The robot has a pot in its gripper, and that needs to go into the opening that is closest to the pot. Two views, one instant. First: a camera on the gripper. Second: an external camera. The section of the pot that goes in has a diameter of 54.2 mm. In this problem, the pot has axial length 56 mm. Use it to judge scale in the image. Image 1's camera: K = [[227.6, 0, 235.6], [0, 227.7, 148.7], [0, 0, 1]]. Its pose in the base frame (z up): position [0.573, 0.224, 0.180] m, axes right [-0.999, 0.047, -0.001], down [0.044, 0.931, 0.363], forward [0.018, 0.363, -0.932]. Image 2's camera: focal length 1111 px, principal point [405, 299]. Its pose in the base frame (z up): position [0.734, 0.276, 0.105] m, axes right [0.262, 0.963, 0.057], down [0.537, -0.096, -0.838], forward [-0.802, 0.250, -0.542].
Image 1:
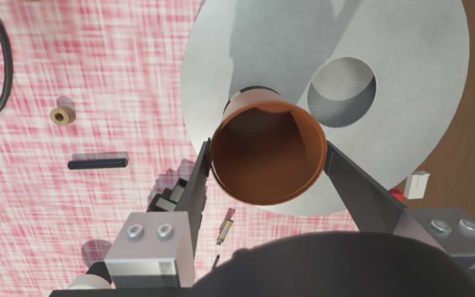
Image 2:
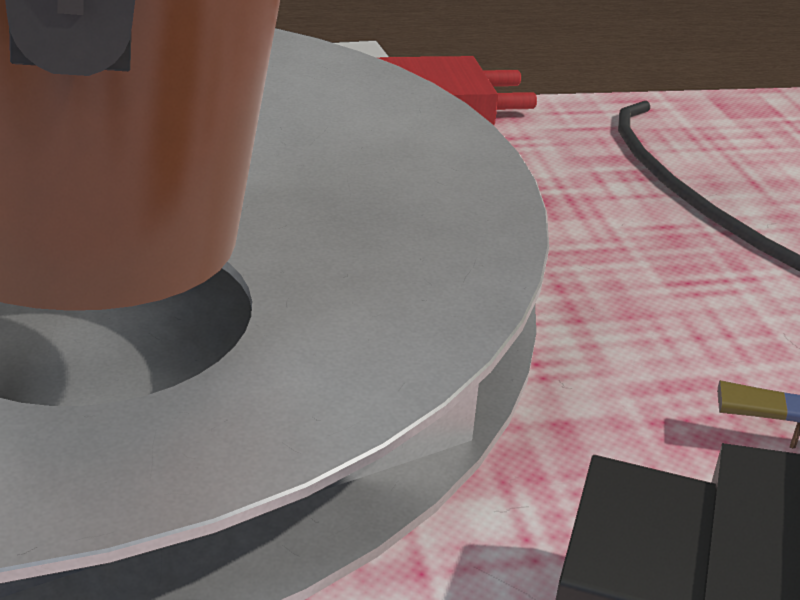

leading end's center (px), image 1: [257, 124]
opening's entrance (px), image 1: [256, 120]
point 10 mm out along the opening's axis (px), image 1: [257, 123]
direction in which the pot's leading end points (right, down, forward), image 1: [-0.02, -0.45, 0.89]
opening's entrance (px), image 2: [94, 308]
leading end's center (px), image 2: [77, 226]
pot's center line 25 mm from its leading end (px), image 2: [77, 88]
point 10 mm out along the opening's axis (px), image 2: [88, 260]
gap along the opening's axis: 17 mm
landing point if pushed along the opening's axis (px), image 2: [86, 309]
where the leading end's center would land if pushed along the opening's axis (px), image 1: [255, 118]
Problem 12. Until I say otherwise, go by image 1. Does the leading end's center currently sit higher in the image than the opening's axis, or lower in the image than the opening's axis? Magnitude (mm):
higher, 1 mm
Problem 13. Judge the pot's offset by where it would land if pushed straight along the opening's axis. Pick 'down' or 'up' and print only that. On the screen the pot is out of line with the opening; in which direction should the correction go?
down
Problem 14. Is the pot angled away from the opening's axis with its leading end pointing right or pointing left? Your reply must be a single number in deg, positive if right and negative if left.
-1
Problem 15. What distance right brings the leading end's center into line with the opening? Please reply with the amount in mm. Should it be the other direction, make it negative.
0
